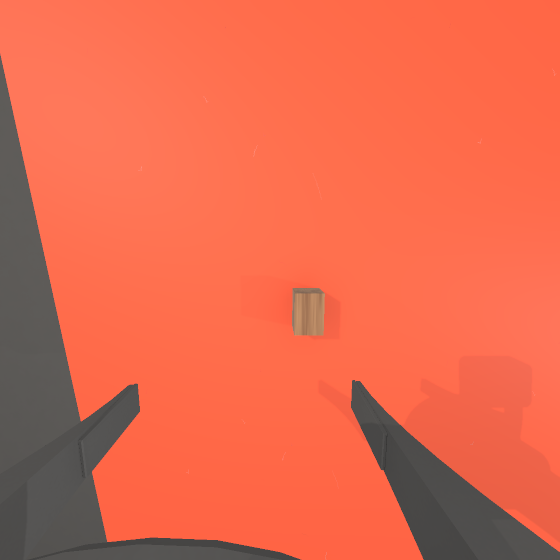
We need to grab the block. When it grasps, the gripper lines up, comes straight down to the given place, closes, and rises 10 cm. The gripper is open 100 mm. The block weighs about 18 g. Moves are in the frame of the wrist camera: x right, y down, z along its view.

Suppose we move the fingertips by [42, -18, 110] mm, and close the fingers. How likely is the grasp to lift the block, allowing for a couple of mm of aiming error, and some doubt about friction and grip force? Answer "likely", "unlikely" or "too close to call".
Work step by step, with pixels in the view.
Open fingertips: [253, 320] and [362, 319]
Their height above the table: 30 mm
Way in: clear.
Between the pads: nothing. They close 2 mm short of it.
Answer: unlikely

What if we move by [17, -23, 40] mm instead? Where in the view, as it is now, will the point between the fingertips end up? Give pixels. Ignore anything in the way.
[281, 329]

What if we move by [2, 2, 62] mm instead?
[261, 358]

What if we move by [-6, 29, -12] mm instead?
[228, 476]

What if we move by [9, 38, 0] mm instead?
[264, 476]
